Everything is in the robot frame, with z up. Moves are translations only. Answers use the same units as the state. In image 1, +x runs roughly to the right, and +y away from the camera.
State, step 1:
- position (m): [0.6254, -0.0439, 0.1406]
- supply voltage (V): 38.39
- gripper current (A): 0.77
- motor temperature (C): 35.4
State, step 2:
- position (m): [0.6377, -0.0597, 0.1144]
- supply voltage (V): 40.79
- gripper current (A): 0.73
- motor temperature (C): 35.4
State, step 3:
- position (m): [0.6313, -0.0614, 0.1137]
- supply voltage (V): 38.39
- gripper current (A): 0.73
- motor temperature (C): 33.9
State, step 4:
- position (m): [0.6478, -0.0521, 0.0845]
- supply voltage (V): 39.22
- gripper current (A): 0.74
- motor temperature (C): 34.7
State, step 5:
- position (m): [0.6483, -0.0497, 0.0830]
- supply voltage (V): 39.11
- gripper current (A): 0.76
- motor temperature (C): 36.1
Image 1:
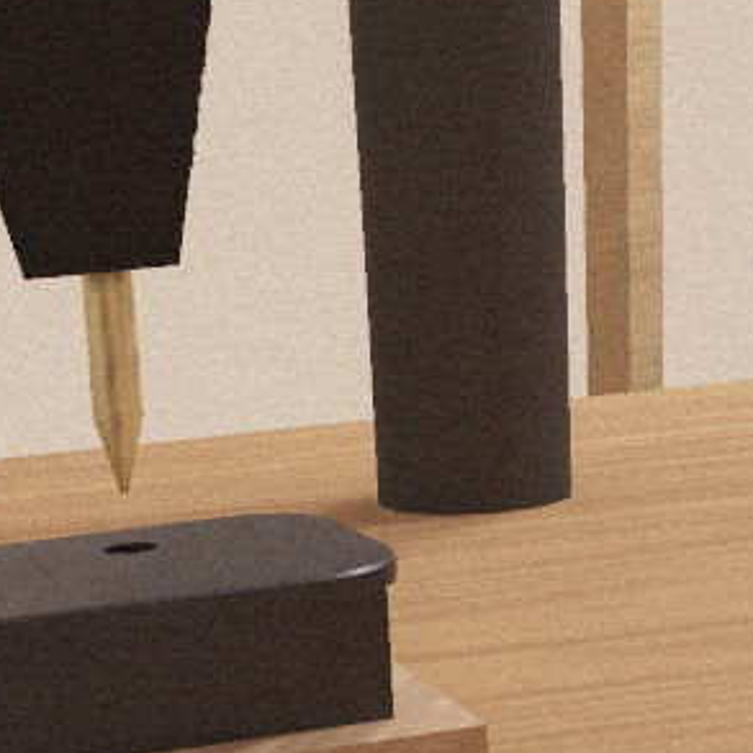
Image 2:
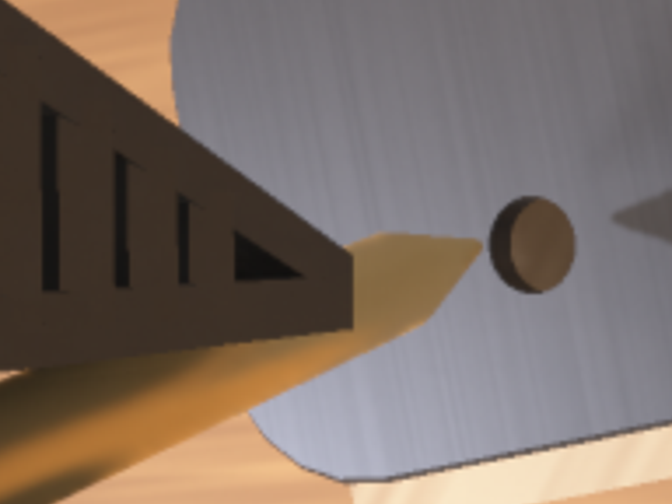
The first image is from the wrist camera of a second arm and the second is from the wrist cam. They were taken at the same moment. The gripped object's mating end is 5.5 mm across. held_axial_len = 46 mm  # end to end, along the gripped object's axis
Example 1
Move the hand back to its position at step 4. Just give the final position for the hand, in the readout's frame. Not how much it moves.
[0.6478, -0.0521, 0.0845]
